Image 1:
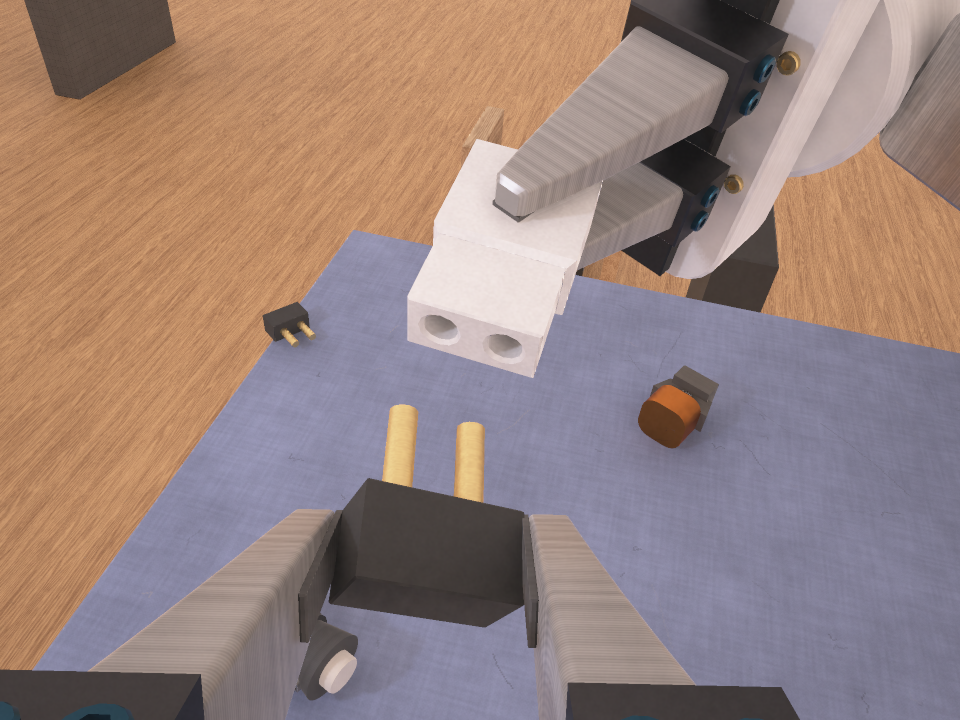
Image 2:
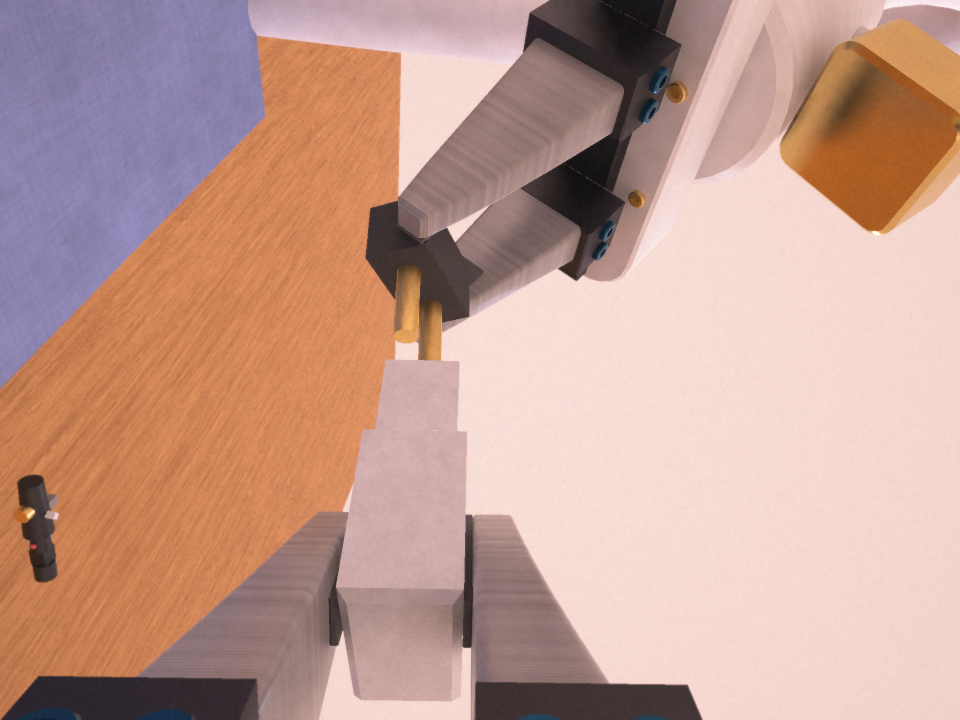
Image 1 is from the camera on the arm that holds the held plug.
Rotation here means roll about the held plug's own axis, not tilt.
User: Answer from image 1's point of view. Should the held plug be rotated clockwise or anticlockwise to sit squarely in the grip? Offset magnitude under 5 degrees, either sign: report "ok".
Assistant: anticlockwise
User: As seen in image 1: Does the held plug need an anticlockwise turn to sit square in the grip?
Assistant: yes
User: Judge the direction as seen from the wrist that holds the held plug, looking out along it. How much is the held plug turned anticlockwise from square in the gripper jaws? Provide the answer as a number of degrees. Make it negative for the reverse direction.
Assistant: -24.5
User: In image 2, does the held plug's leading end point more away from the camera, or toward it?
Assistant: toward
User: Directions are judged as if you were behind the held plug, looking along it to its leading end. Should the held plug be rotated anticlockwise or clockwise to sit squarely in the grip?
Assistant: anticlockwise
